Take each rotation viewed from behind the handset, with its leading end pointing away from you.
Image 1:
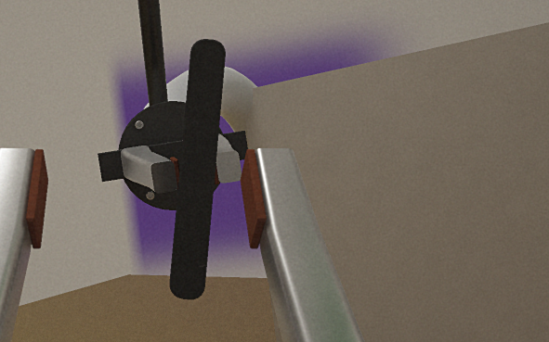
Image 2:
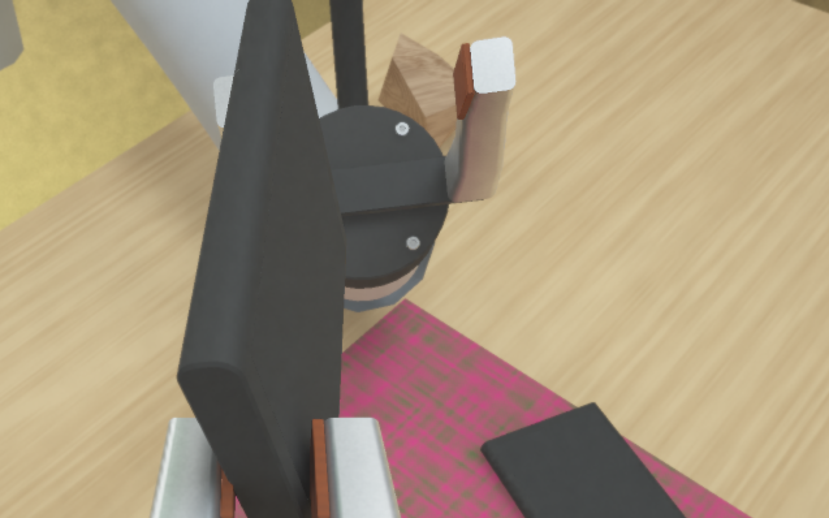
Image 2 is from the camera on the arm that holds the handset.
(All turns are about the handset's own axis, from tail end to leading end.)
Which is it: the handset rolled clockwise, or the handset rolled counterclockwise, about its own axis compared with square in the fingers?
counterclockwise
